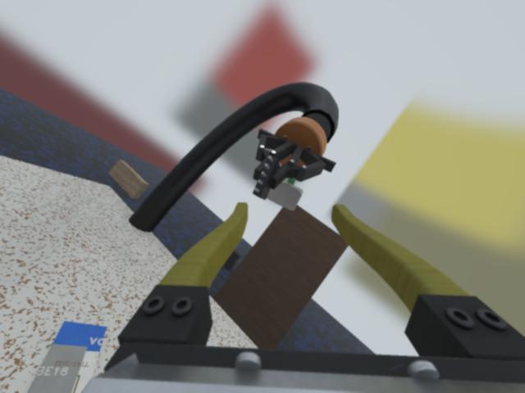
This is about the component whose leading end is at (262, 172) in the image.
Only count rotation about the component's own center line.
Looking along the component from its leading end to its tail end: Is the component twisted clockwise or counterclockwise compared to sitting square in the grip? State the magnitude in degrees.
counterclockwise, 6°
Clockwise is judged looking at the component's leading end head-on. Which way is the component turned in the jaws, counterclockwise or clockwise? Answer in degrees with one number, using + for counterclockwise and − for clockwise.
6
